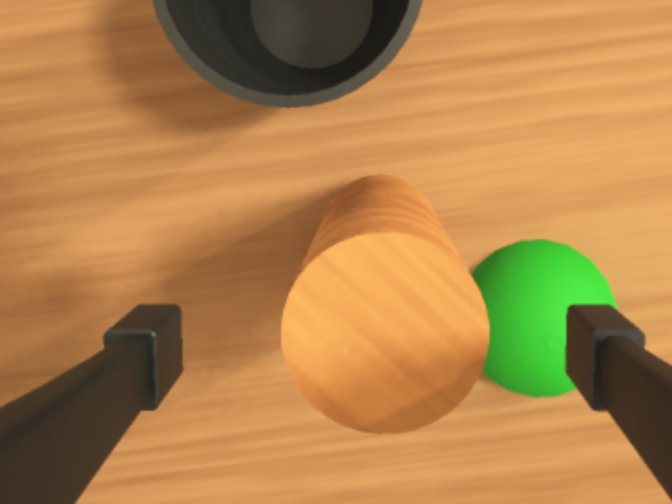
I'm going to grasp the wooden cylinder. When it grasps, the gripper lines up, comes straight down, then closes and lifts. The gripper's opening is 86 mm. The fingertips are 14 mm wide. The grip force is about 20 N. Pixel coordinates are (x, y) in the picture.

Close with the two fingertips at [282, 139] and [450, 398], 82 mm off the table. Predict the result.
It's held firmly, and lifts cleanly.
